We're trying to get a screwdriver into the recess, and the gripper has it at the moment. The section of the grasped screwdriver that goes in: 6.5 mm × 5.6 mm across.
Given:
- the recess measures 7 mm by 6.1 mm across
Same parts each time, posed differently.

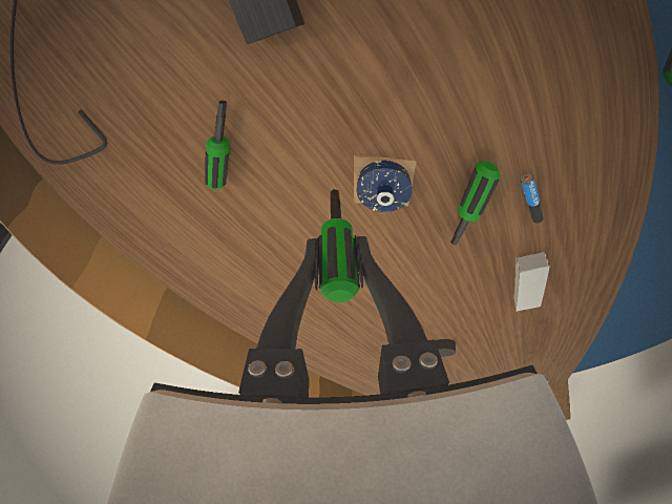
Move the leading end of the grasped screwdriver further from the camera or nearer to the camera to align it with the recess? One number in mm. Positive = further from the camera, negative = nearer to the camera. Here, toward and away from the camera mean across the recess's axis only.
5
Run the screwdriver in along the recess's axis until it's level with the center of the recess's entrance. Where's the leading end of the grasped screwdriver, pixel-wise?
[335, 190]

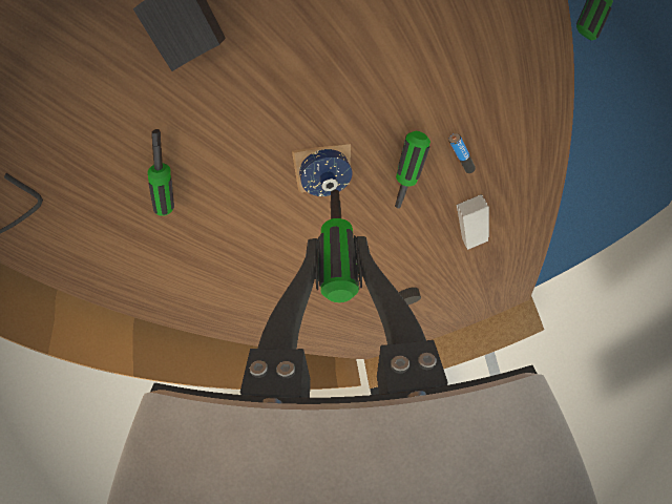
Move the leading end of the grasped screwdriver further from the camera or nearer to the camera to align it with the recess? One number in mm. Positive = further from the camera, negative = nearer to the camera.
10
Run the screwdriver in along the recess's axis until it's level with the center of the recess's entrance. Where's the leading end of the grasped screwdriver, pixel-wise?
[329, 175]

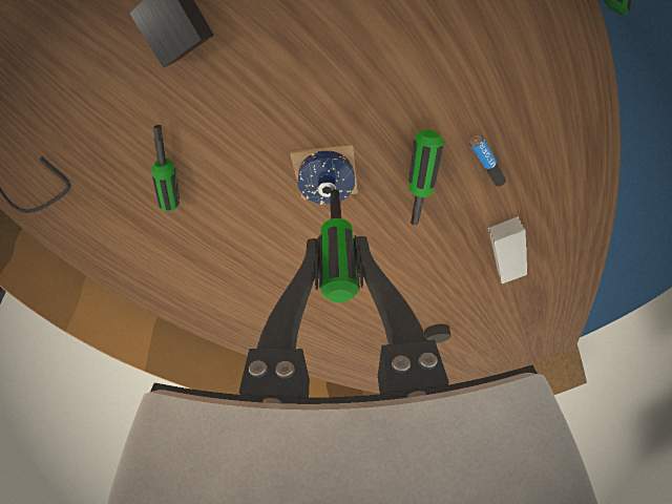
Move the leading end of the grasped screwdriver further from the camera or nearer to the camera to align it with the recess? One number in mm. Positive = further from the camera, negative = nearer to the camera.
-2
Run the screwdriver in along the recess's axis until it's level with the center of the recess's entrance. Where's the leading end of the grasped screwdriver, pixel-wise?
[334, 192]

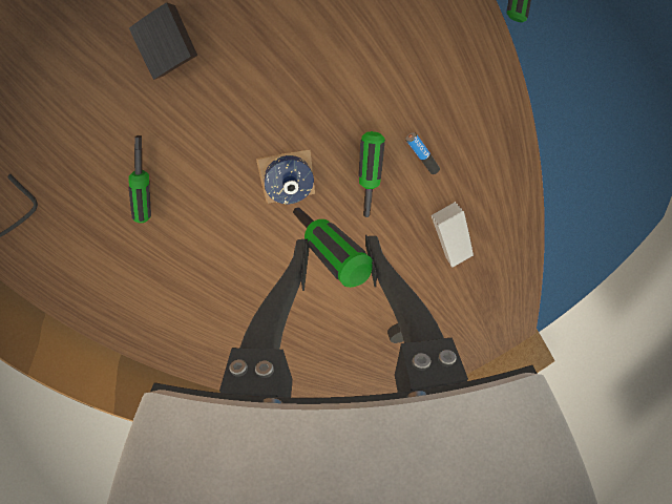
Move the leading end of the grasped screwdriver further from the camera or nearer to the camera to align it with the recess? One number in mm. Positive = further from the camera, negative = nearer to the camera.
-2
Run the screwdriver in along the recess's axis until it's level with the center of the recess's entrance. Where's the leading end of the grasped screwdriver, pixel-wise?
[291, 190]

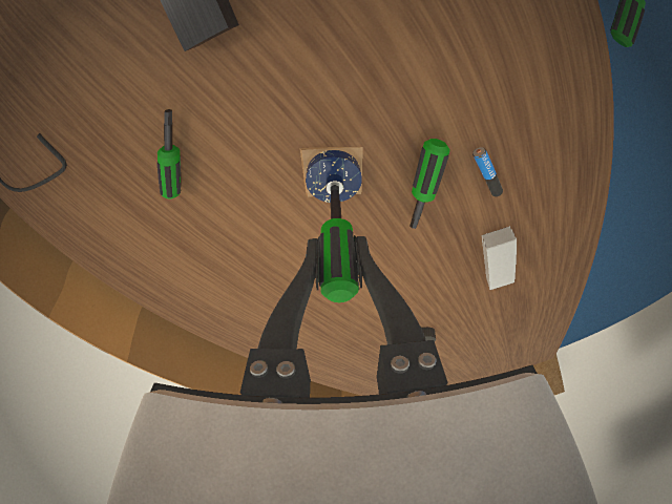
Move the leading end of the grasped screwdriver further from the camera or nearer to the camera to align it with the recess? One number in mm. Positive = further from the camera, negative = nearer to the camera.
0
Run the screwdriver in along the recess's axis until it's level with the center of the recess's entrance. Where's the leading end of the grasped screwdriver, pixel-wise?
[334, 188]

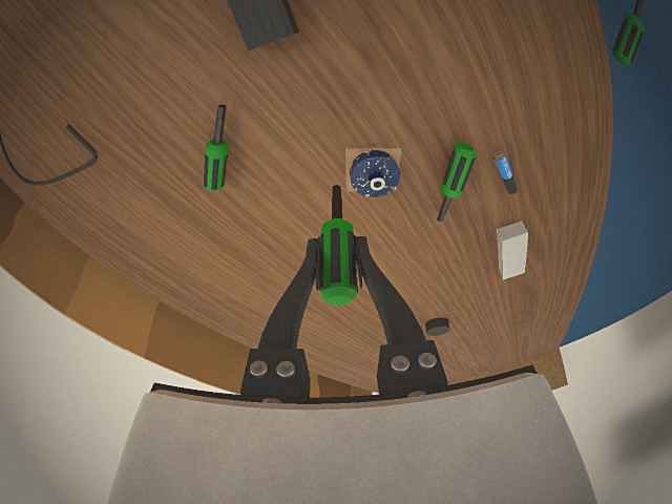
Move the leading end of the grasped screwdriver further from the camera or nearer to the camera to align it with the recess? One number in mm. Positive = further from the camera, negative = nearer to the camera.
20
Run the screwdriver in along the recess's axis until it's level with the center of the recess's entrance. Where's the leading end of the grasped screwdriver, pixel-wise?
[335, 168]

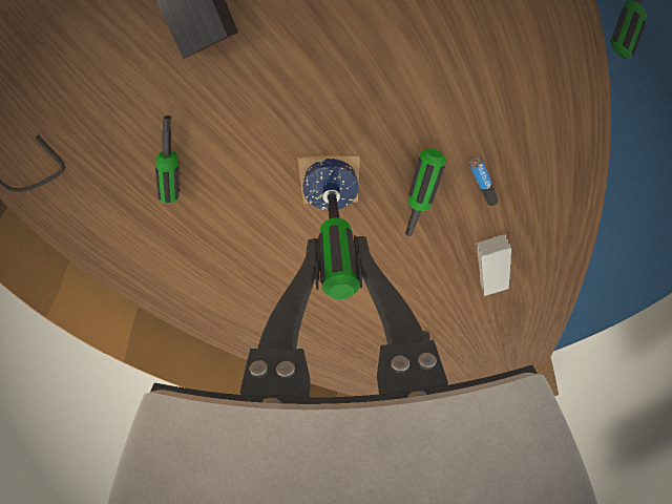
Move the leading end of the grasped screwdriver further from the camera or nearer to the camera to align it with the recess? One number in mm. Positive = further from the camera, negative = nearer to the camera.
2
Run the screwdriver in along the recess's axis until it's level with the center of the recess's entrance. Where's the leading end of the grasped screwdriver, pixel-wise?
[332, 195]

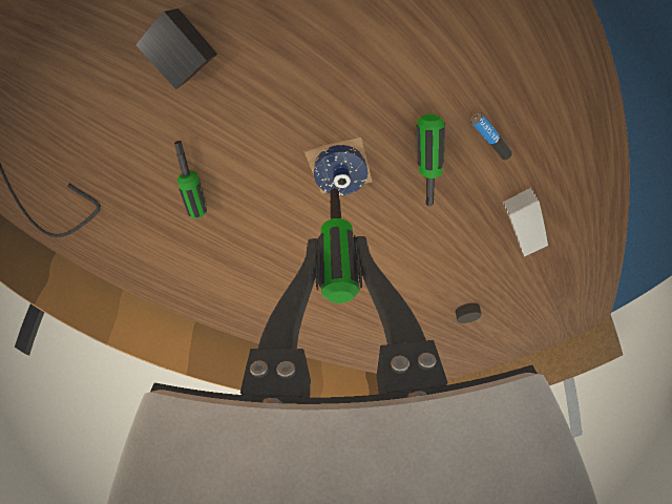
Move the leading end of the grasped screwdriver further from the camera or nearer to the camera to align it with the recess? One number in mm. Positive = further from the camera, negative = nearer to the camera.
3
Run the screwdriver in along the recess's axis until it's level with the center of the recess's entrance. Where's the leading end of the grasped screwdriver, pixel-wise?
[333, 178]
